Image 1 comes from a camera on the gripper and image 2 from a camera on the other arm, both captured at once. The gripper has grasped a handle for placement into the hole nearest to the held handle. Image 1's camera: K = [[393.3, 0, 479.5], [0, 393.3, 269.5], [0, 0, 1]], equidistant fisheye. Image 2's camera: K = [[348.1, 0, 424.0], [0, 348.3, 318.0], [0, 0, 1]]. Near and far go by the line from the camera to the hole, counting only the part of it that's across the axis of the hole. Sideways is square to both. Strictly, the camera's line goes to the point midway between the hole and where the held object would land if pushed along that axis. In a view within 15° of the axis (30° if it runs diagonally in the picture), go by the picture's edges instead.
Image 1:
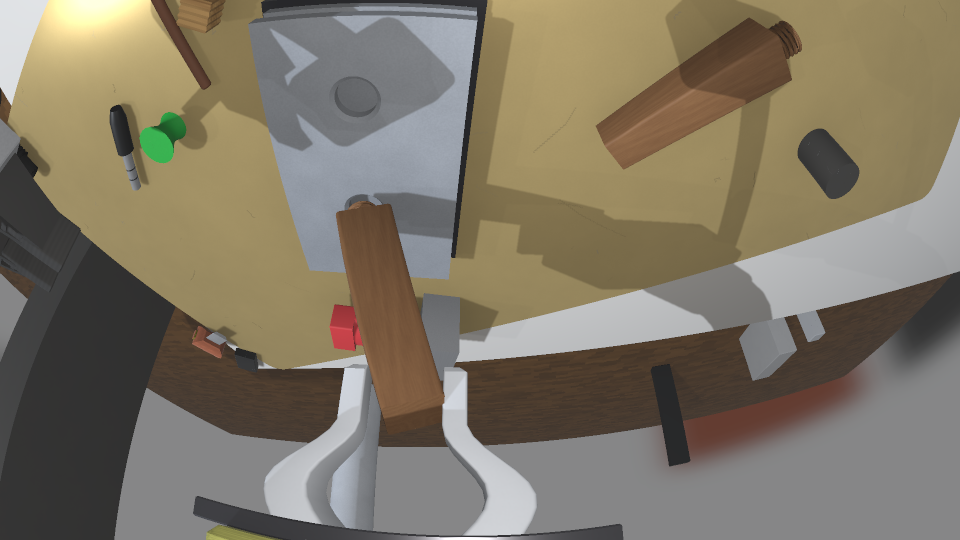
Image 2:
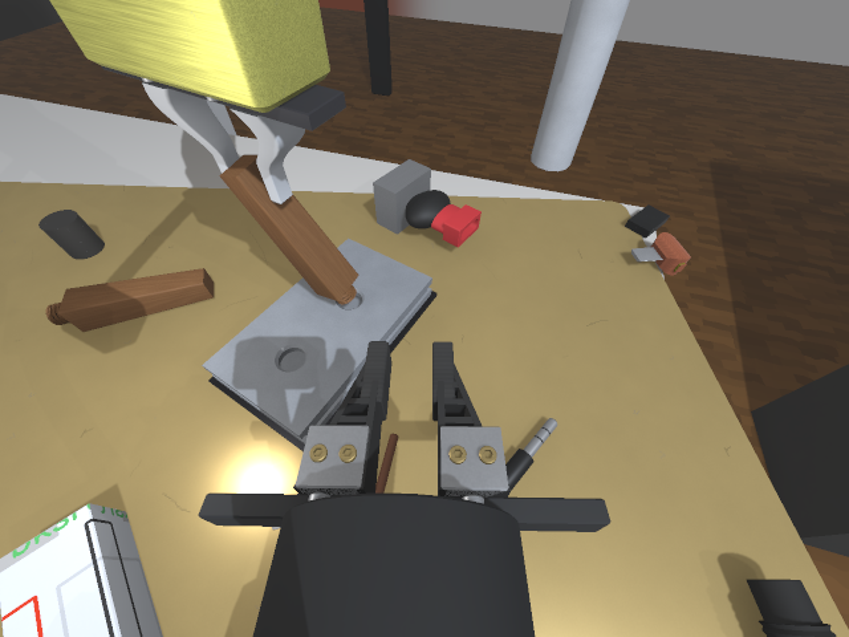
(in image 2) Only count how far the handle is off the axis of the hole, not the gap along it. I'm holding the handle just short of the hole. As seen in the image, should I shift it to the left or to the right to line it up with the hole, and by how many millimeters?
To the right, 1.5 mm
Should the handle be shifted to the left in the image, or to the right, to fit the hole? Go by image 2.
It should be shifted to the right.
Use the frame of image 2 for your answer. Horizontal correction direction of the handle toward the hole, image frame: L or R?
R
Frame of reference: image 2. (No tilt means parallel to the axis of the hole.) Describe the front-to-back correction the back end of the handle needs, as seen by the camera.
Leaning toward the camera
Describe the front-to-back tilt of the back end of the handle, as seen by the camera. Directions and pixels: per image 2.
Leaning away from the camera
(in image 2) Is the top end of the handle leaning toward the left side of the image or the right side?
Left side
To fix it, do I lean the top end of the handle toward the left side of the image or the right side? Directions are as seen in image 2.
Right side
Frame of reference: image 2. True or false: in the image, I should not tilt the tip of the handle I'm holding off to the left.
False
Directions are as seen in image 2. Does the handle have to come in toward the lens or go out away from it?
out
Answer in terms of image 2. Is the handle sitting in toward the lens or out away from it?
in
